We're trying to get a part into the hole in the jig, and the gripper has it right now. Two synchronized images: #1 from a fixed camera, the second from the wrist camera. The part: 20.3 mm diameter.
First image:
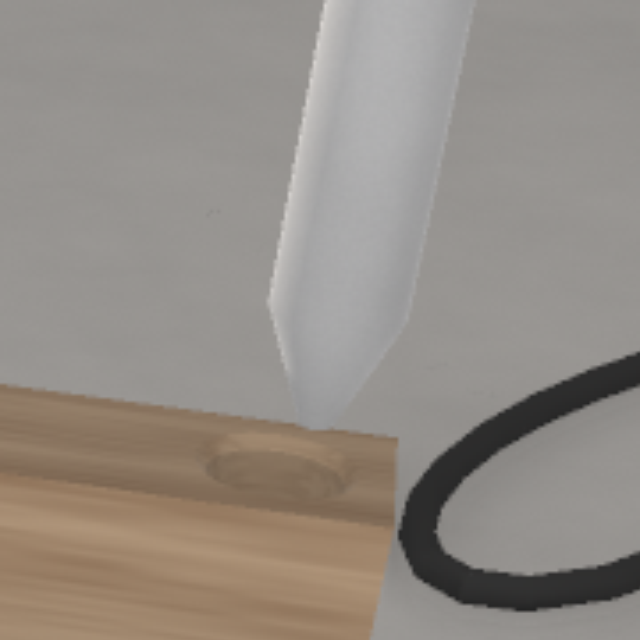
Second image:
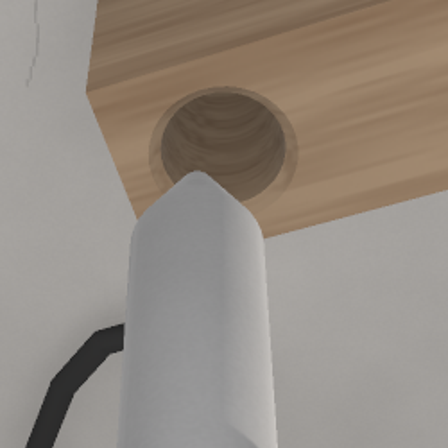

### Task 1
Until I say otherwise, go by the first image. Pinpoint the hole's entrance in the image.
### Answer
(277, 465)
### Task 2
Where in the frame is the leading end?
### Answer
(315, 423)
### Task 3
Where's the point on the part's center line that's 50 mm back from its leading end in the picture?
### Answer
(379, 103)
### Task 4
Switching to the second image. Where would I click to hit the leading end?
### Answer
(197, 185)
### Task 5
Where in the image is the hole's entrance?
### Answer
(223, 156)
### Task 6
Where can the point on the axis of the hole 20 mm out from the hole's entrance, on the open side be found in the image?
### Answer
(225, 222)
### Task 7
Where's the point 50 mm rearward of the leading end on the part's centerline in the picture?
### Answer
(197, 382)
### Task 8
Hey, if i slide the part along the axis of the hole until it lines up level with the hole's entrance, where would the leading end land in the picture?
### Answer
(197, 160)
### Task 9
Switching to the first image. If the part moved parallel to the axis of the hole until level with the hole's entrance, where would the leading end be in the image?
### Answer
(306, 471)
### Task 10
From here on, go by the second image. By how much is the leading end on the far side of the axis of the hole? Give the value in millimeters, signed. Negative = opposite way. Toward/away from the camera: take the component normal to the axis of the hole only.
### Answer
+1
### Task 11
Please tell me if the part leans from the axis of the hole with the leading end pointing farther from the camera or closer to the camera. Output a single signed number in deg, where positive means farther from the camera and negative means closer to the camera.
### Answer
0.0
